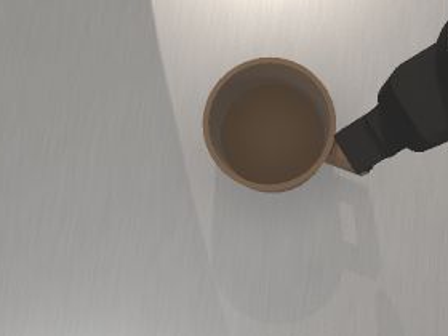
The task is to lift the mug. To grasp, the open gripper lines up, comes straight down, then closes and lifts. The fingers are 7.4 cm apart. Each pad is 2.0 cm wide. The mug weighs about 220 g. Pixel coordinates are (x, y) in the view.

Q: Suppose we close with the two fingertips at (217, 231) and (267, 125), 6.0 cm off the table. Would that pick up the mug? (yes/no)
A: yes
